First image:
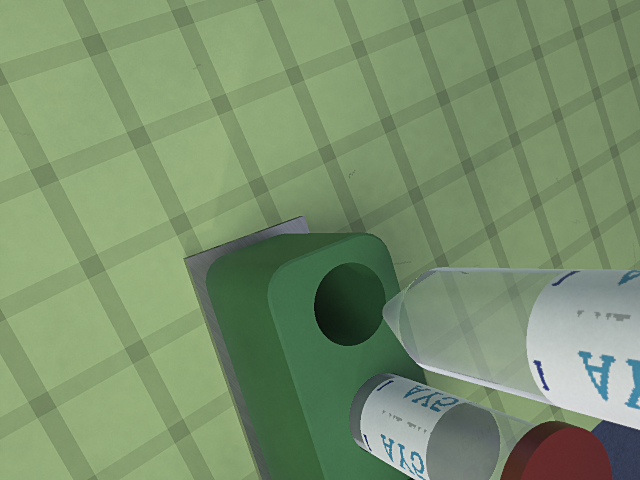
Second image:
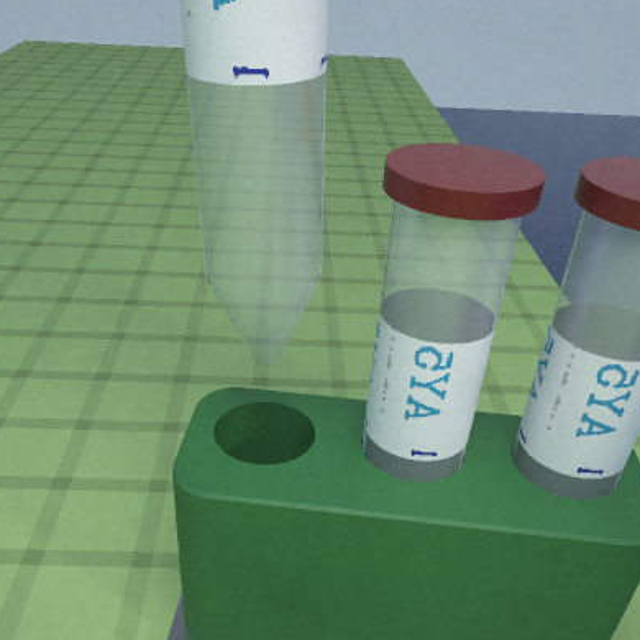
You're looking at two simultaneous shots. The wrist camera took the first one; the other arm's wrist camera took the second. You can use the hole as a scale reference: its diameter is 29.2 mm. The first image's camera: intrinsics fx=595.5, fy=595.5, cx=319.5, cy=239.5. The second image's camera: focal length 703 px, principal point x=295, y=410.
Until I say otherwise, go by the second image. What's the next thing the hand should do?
Tilt the gripped tube's rear end 3° right, pivoting on its tip. Then slide it straight in.
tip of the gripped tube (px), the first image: x=392, y=312
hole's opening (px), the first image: x=351, y=304
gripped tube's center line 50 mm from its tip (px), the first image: x=506, y=328
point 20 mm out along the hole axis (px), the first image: x=383, y=310
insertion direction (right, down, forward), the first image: [-0.47, 0.00, 0.88]
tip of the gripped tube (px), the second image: x=266, y=357
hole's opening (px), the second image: x=264, y=431
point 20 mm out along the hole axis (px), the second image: x=266, y=373
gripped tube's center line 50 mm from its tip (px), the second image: x=260, y=170
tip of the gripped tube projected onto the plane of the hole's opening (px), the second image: x=264, y=431
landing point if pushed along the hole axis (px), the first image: x=351, y=304

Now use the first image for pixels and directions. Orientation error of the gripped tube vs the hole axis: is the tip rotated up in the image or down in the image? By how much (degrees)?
down, 1°
